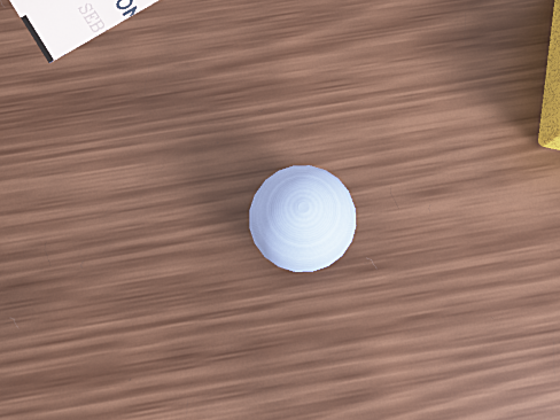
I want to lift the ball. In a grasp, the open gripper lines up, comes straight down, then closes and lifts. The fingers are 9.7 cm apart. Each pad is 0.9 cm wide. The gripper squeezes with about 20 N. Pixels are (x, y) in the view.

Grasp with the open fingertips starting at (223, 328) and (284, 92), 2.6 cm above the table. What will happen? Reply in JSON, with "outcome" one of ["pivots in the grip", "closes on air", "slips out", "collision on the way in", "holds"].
{"outcome": "slips out"}
